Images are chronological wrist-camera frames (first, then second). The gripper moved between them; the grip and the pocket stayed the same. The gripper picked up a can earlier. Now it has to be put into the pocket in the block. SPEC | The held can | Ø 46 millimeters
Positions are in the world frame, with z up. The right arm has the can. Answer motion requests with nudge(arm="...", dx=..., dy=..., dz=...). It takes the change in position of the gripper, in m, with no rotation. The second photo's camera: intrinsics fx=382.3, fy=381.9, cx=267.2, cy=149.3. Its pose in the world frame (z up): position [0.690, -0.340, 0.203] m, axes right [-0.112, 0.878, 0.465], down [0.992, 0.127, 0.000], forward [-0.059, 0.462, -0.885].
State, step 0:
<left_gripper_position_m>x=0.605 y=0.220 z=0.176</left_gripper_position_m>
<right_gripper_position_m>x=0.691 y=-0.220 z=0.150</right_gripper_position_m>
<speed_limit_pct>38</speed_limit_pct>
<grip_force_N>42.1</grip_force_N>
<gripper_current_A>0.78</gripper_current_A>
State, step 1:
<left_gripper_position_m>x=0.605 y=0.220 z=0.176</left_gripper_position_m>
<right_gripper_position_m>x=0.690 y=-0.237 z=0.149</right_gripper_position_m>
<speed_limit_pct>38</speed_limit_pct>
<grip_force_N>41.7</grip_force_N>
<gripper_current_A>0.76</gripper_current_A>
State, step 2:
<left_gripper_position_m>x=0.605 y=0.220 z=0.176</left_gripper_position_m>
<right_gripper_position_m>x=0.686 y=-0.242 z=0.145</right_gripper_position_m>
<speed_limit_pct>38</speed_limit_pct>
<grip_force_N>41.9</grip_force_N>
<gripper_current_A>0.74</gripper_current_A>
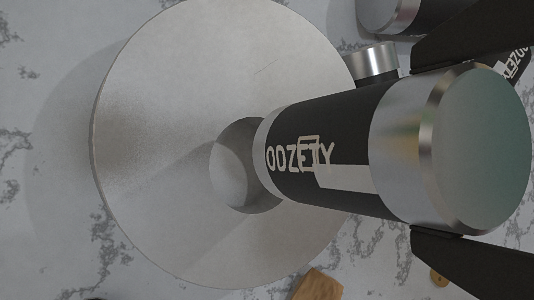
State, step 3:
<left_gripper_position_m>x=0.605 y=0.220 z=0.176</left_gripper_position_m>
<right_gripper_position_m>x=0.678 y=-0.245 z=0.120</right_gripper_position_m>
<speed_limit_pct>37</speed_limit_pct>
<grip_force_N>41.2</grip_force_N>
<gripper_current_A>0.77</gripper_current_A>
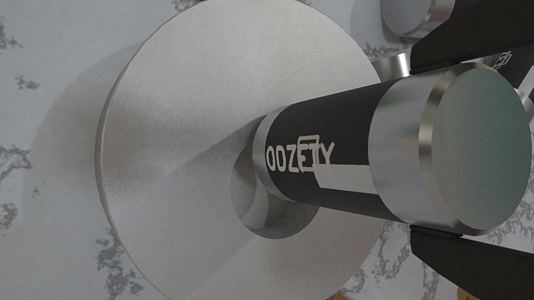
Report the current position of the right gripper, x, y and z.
x=0.678 y=-0.245 z=0.120
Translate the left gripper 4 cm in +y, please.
nudge(arm="left", dx=0.000, dy=0.040, dz=0.000)
